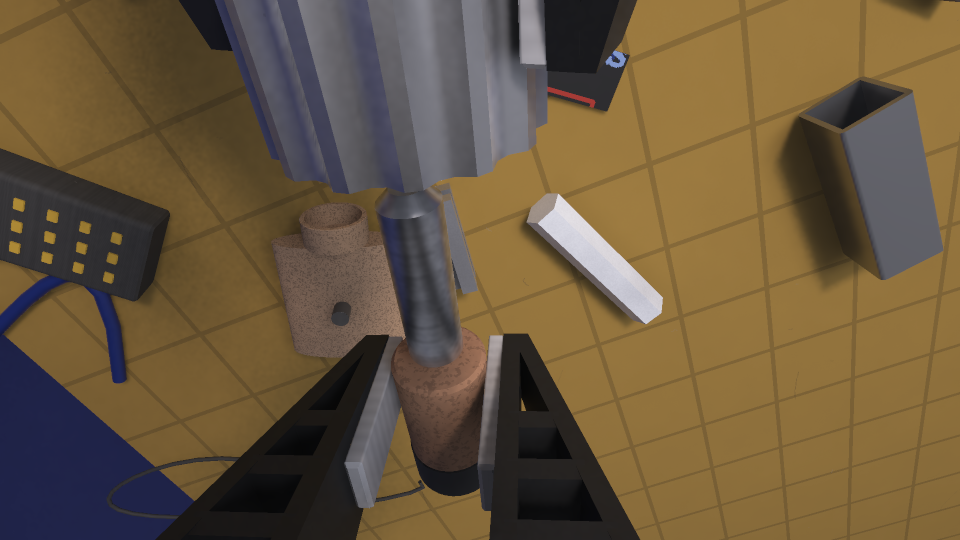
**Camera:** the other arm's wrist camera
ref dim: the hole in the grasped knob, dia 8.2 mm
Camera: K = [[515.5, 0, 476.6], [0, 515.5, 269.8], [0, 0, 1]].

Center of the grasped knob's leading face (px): [410, 125]
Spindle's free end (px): [405, 186]
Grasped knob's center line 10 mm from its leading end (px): [393, 22]
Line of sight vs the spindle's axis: 62 degrees

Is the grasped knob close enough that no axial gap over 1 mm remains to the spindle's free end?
No
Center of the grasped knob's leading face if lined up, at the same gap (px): [395, 129]
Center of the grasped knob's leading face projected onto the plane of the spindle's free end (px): [420, 182]

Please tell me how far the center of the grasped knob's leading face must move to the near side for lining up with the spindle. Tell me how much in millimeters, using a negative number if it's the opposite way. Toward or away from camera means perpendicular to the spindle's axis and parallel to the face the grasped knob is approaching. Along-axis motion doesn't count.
0.4

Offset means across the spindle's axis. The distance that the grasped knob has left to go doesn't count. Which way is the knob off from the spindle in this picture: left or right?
right

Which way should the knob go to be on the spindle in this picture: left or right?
left
